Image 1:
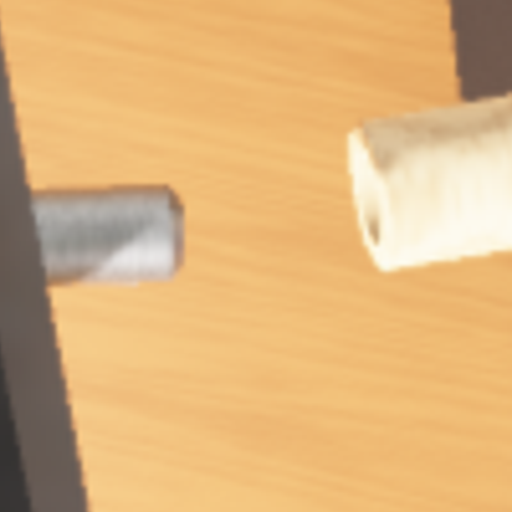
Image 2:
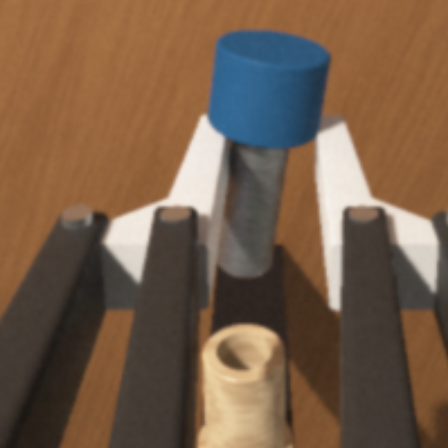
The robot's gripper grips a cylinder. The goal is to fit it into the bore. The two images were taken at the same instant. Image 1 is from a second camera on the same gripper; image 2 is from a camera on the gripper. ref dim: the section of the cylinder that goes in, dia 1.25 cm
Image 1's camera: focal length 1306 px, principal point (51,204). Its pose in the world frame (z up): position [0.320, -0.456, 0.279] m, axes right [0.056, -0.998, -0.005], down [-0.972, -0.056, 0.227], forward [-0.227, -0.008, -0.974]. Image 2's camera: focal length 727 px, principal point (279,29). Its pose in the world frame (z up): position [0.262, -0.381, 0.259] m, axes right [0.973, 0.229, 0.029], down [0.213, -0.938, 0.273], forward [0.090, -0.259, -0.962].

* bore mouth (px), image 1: (368,196)
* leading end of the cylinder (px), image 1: (181,231)
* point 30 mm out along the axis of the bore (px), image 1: (136,235)
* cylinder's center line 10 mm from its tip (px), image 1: (103,234)
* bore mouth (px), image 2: (243,350)
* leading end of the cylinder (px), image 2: (242,266)
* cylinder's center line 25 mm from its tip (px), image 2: (257,165)
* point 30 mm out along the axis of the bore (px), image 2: (242,238)
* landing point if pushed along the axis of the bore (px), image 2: (244,358)
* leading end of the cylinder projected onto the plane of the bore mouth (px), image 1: (373,199)
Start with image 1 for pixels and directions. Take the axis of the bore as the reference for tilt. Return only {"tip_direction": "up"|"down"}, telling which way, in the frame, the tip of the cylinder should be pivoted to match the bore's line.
{"tip_direction": "up"}
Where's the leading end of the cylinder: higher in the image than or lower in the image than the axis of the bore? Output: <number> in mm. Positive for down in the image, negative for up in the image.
0.5
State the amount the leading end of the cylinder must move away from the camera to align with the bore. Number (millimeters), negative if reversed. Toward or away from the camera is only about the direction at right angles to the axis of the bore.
2.5
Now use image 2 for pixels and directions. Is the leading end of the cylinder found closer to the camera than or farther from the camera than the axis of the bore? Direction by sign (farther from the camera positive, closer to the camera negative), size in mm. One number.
-2.5
